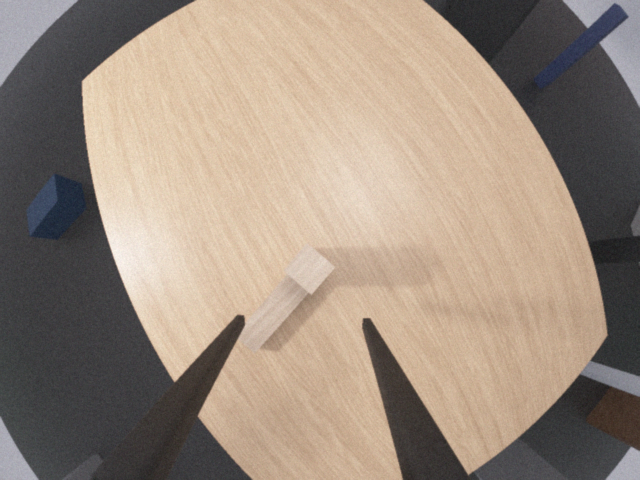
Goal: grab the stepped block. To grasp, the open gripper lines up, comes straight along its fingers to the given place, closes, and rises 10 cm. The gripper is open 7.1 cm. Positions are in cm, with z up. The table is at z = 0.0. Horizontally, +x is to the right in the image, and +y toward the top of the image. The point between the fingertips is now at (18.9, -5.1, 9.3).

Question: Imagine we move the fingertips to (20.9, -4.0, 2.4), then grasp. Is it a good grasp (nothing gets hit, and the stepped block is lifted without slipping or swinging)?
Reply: No

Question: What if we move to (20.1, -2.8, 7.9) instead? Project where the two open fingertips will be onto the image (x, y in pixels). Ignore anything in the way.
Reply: (267, 281) and (377, 282)

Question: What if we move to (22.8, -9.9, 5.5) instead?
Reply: (311, 369) and (401, 367)
